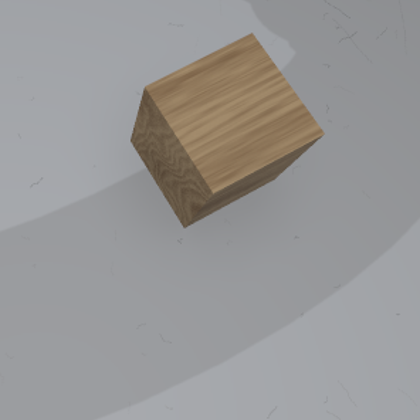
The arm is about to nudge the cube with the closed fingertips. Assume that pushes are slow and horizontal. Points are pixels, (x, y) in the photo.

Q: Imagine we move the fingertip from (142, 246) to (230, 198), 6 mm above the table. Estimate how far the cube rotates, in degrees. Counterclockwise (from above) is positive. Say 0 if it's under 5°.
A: 40
